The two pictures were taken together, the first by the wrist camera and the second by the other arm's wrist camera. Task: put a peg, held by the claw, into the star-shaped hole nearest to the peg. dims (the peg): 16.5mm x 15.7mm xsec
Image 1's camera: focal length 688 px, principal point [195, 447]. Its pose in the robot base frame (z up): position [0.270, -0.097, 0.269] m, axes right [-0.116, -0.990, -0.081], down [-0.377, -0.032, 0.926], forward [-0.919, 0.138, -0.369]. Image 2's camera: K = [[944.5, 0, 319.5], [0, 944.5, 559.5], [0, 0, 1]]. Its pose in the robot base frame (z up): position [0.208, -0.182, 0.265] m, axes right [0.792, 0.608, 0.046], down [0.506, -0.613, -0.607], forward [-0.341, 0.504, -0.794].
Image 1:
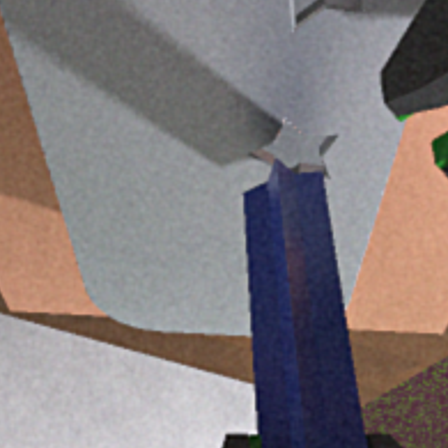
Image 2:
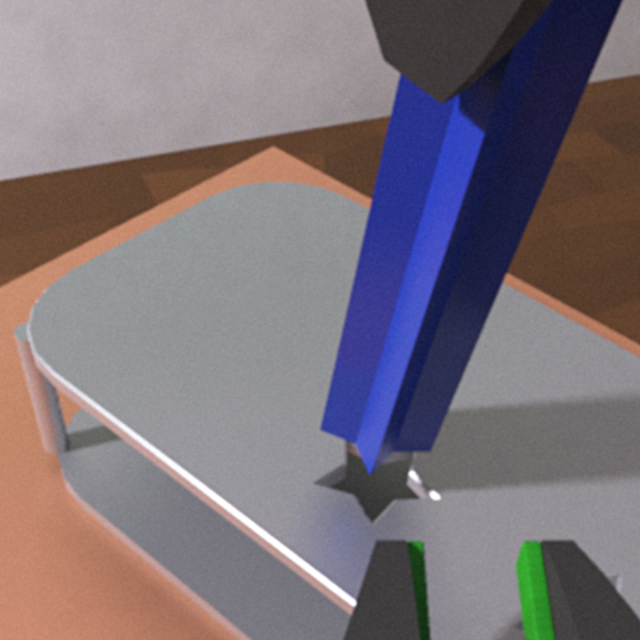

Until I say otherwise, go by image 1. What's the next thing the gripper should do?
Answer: Swing the peg's back end 5.6° to the left and 10.5° further from the camera, pivoting on its leading end. Shift the peg 1.8 mm to the right and 2.2 mm nearer to the camera. Then slide it straight in.
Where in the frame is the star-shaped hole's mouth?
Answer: [294, 156]
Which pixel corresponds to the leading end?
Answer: [284, 192]
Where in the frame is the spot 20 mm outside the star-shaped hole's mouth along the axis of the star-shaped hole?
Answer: [292, 234]
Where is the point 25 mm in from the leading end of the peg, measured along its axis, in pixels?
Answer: [294, 278]
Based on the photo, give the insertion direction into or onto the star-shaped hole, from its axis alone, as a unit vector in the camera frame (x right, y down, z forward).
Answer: [0.08, -0.93, 0.37]
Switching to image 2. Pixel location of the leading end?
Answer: [377, 426]
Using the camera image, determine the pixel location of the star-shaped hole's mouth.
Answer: [377, 475]
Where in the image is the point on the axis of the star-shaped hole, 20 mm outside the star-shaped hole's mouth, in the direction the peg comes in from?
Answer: [391, 375]
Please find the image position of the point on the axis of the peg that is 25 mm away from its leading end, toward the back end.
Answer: [414, 311]
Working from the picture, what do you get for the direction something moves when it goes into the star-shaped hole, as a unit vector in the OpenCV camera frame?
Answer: [-0.05, 0.61, 0.79]
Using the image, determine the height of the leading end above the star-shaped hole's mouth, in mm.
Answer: 7.7 mm
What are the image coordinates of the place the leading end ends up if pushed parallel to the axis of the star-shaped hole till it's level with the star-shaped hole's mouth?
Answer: [372, 462]
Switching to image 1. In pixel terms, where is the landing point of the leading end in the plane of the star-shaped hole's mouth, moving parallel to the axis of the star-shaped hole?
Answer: [286, 164]
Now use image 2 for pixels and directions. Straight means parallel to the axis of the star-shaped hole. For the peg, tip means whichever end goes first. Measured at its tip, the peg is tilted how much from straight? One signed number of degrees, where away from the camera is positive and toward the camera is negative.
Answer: +10.3°
